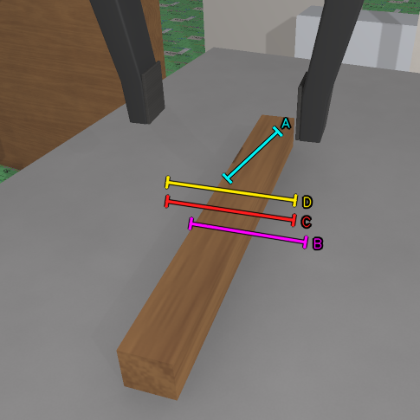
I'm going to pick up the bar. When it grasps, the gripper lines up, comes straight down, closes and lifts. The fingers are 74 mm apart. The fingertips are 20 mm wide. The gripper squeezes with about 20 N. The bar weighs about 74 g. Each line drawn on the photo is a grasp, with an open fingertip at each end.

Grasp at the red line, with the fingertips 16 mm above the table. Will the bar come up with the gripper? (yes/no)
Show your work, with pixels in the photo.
Open fingertips: (167, 201) and (293, 220)
Way in: clear.
The fingers overlap it by 6 mm from their tips.
Width at the pads: 23 mm
Once gripped, the pads press on it head-on.
Weight: about 74 g
Center of mass: (231, 217), 1 mm horizontally from the middle of where it's gripped
The pads can hold that.
Answer: yes
